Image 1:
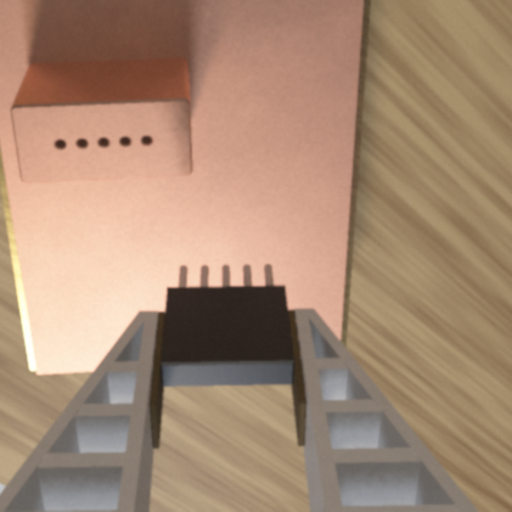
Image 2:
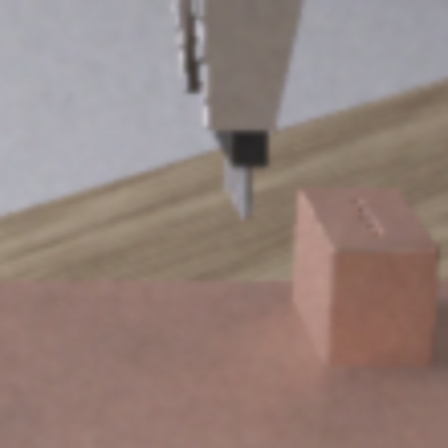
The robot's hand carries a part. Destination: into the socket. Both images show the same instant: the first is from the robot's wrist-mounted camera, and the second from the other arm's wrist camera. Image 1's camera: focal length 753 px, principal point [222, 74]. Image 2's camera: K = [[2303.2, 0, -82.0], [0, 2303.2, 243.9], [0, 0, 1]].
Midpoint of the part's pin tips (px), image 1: [225, 267]
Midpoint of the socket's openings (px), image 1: [103, 142]
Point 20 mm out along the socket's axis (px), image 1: [92, 214]
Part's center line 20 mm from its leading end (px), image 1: [227, 360]
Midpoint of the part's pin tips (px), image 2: [238, 203]
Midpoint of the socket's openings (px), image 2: [366, 216]
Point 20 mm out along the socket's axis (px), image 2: [374, 74]
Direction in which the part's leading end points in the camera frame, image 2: [0.01, 0.97, 0.26]
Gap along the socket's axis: 7.7 mm
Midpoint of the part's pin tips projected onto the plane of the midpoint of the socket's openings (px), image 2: [235, 260]
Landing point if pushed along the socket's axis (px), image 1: [222, 239]

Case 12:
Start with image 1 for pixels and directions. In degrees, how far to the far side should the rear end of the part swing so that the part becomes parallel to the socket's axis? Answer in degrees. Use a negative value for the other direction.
-1

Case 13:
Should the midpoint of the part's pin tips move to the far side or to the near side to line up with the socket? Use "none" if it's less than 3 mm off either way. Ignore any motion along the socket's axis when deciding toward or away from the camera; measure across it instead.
Near side

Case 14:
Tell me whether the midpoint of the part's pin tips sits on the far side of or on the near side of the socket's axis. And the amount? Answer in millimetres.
Far side, 19.3 mm

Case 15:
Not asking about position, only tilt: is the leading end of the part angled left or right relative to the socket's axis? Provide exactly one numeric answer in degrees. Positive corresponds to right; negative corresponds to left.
3

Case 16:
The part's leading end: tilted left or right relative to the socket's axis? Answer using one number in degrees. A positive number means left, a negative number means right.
-3

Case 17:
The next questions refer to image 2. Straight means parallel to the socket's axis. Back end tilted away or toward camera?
away

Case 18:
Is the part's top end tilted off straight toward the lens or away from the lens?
Away from the lens, 3 degrees.

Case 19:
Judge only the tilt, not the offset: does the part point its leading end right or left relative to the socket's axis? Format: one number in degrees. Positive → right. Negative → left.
1
